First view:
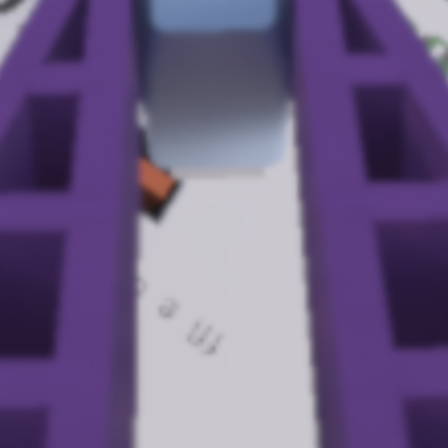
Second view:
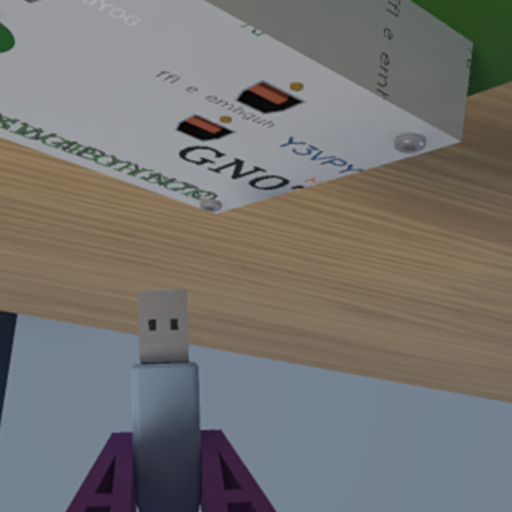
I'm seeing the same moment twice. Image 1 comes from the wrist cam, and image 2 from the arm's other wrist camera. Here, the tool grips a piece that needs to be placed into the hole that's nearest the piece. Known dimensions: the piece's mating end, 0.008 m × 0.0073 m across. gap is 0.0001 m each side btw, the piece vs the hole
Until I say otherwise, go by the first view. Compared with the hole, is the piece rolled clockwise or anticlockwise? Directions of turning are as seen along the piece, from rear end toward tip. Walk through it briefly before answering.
Across its tip, its midline runs from (171, 139) to (262, 137)
Matched to the hole, that would run from (178, 115) to (256, 161)
So it's rolled about 33° anticlockwise
=> Anticlockwise
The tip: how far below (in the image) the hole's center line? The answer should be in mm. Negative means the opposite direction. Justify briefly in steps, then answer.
Tip at (217, 138), hole at (144, 170)
Gap along the axis ≈ 29.2 mm
Pushed straight in, it lands at (170, 190)
Its miss has a component of 19.4 px toward the bottom of the picture
Scale that way ≈ 9.68 px/mm
Offset = 19.4 / 9.68 = 2.0 mm
=> 2.0
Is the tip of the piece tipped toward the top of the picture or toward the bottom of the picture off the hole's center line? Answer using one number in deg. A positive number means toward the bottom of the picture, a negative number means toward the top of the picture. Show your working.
Tip at (217, 138)
30 mm back along its center line: (213, 15)
If it were straight, that would be at (285, 60)
The difference has a component of 44.5 px toward the top of the picture
At about 13.54 px/mm, that's 44.5 / 13.54 = 3.3 mm
Its rear end leans asin(3.3 / 30) = 6° that way, so its tip points toward the bottom of the picture
=> 6
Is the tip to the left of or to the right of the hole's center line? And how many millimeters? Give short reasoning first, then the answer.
Tip at (217, 138), hole at (144, 170)
Gap along the axis ≈ 29.2 mm
Pushed straight in, it lands at (170, 190)
Its miss has a component of 26.9 px to the right
Scale that way ≈ 9.5 px/mm
Offset = 26.9 / 9.5 = 2.8 mm
=> Right, 2.8 mm
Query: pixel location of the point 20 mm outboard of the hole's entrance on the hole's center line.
(170, 134)
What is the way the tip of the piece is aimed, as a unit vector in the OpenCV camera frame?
[0.02, 0.47, 0.88]
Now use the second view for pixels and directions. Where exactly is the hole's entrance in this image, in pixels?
(202, 129)
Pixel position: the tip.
(162, 291)
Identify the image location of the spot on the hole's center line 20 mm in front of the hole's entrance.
(186, 242)
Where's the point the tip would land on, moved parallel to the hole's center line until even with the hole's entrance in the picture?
(186, 122)
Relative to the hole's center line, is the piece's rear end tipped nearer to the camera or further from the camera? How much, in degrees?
Further, 6°
